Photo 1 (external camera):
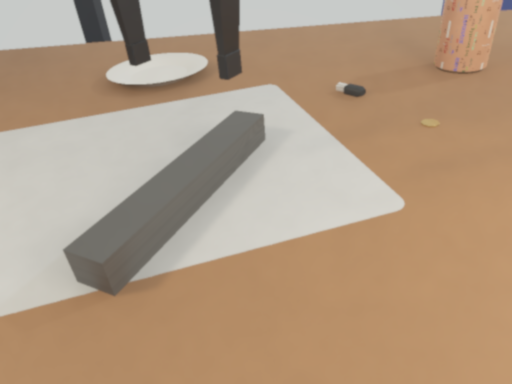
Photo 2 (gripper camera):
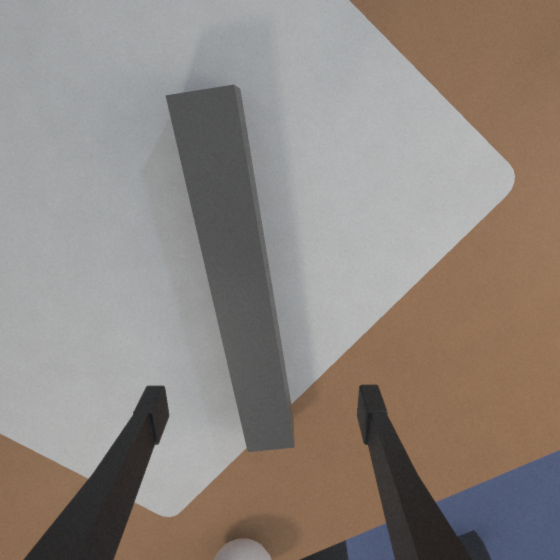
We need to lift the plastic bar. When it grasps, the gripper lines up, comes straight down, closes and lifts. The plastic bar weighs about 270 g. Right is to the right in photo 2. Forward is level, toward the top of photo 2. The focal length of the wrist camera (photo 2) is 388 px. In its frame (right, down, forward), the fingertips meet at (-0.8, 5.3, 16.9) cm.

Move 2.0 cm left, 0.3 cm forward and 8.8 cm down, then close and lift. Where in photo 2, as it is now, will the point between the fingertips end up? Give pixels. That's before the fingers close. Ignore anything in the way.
(237, 304)

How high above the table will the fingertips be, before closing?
3.5 cm

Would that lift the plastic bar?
No

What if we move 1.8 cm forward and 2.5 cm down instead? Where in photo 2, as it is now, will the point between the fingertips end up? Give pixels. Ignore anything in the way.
(264, 335)

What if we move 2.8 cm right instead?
(326, 401)

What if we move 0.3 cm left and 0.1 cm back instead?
(254, 402)

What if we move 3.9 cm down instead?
(266, 351)

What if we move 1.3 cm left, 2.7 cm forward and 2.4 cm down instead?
(235, 320)

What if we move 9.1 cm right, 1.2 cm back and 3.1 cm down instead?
(439, 379)

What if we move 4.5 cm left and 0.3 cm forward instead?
(157, 395)

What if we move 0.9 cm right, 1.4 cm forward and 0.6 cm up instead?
(283, 384)
